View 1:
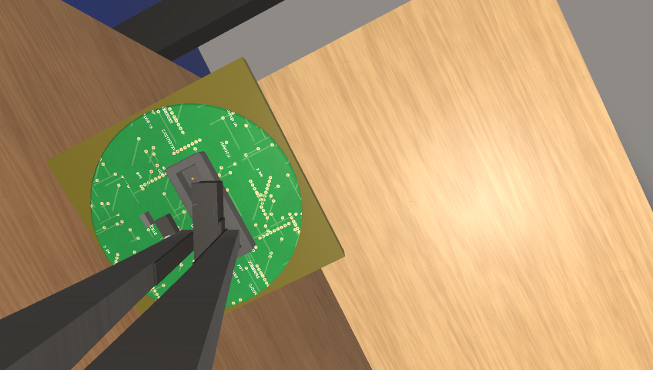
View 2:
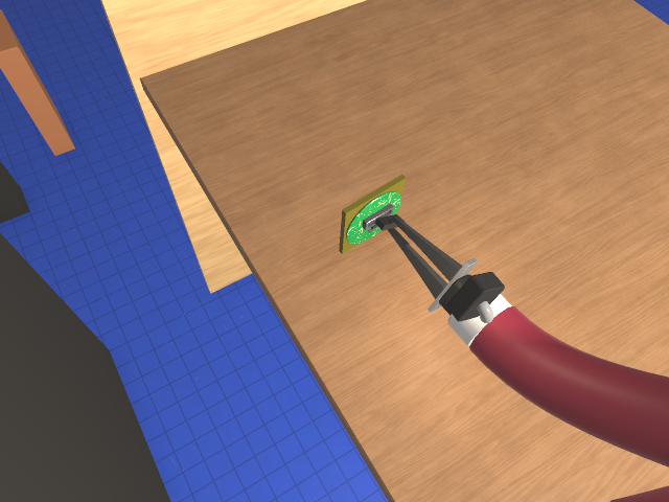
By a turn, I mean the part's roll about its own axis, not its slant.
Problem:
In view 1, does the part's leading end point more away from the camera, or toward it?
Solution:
away

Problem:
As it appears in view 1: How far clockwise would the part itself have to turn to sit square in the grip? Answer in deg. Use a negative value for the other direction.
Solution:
0
